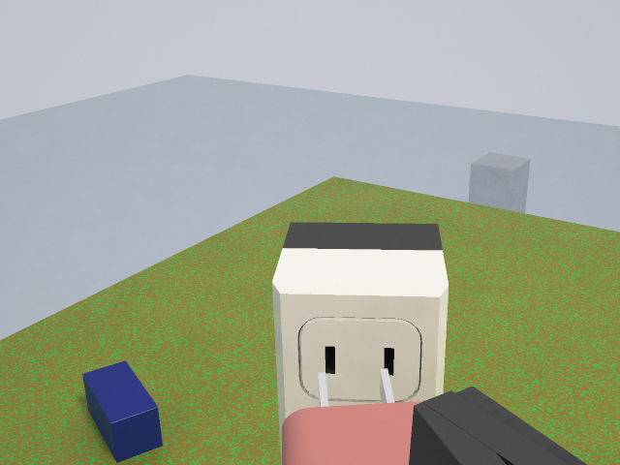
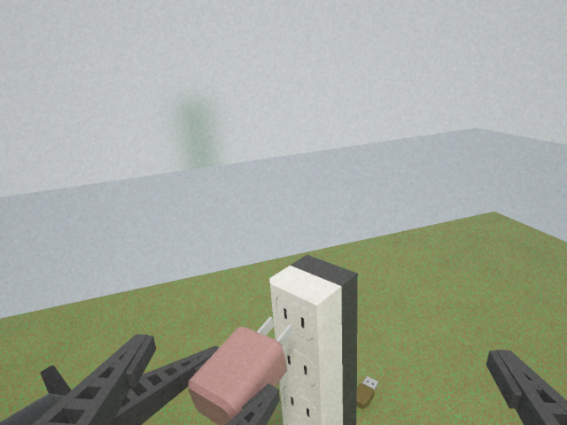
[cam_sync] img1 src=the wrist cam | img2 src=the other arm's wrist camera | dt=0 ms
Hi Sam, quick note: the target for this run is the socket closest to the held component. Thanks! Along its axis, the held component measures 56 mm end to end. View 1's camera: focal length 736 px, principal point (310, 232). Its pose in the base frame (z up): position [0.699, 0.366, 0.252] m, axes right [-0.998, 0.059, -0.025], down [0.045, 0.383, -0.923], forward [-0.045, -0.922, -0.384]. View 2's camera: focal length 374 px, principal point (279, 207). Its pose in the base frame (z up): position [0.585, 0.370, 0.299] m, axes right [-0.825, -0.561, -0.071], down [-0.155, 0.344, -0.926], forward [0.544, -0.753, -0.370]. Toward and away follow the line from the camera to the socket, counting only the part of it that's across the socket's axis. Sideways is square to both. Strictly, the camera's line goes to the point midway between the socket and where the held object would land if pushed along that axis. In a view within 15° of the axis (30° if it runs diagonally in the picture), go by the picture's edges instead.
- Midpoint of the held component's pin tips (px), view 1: (352, 381)
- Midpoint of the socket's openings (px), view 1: (359, 360)
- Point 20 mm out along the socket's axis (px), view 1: (356, 417)
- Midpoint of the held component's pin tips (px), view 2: (281, 324)
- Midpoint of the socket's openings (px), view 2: (293, 318)
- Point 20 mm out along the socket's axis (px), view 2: (268, 337)
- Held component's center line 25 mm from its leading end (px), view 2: (253, 358)
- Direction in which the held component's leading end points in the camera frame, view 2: [0.56, -0.46, 0.69]
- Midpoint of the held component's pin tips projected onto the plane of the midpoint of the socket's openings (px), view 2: (292, 316)
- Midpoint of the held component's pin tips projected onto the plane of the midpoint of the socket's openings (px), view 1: (354, 358)

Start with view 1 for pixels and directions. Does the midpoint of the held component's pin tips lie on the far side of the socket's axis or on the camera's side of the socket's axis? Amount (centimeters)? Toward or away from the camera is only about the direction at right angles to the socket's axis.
0.06 cm to the camera's side

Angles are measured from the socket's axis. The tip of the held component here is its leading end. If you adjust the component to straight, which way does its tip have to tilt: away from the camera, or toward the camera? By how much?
Away from the camera, 7 degrees

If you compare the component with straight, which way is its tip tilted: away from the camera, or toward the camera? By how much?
Toward the camera, 7 degrees

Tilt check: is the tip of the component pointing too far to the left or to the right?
left

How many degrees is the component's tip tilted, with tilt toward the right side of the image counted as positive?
-8°
